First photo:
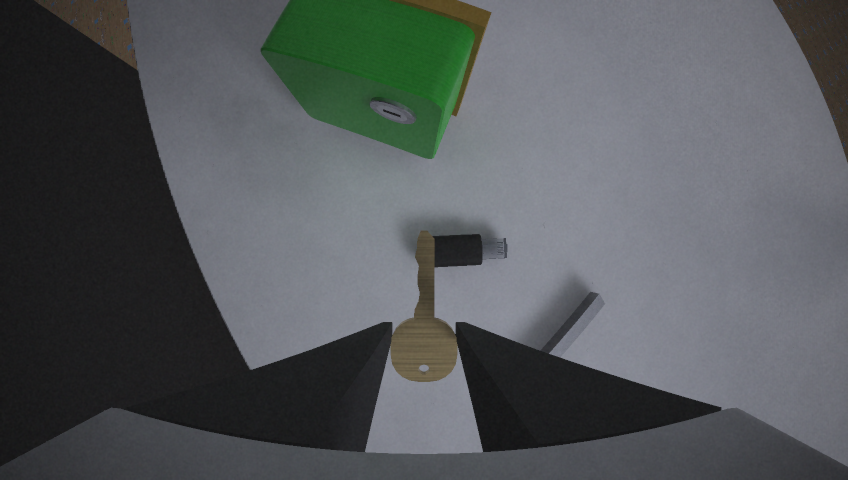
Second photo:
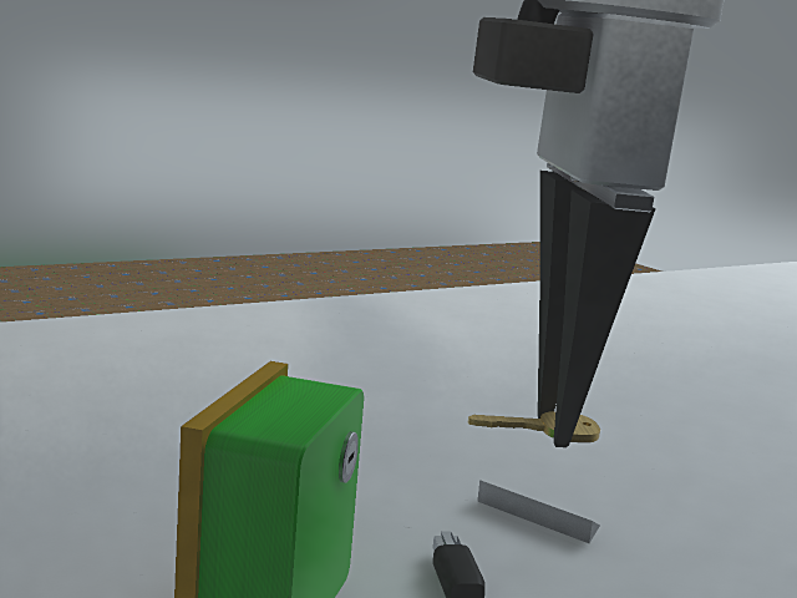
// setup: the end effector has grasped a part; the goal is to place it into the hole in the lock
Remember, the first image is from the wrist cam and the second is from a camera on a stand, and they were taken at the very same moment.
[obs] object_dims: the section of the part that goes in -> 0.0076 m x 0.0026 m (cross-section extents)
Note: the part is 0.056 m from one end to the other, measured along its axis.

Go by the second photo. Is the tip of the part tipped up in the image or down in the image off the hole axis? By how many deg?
down, 6 deg
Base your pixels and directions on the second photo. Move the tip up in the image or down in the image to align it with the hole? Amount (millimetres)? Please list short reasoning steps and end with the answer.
Tip at (468, 420), hole at (351, 457)
Gap along the axis ≈ 41.3 mm
Pushed straight in, it lands at (373, 404)
Its miss has a component of 56.6 px up in the image
Scale that way ≈ 2.43 px/mm
Offset = 56.6 / 2.43 = 23.3 mm
Final answer: down, 23.3 mm
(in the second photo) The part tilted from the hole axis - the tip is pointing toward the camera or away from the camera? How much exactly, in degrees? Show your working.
If it were straight, the part would be seen about 82° from end-on
It's seen about 102° from end-on
Its back end leans 102 - 82 = 20° away from the camera, so its tip points toward the camera
Final answer: toward, 20 deg
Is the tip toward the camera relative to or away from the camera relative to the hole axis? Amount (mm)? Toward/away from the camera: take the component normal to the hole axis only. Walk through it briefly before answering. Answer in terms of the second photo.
The second photo: tip at (468, 420), hole at (351, 457)
The first photo: tip at (424, 230), hole at (391, 113)
Let g be the gap along the axis, d the offset away from the second photo's camera, and s the offset downward in the second photo
s ≈ -23.3 mm
In the second photo it looks 45.5 mm out along the axis: 0.97 g + 0.24 d + 0.01 s = 45.5
In the first photo it looks 26.8 mm across the axis (right is positive): 0.98 d - 0.19 s = 26.8
Solving: g = 41.5 mm, d = 22.8 mm
Final answer: away, 22.8 mm
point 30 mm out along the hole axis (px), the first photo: (363, 179)
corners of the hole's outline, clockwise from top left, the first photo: (382, 108), (400, 115), (400, 117), (383, 111)
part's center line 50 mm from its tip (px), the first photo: (424, 364)
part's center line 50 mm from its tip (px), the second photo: (583, 427)
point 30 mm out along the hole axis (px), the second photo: (423, 470)
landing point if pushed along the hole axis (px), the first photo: (463, 128)
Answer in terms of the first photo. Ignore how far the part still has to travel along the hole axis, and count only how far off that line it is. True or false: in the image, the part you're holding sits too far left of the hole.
False
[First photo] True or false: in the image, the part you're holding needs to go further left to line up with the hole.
True
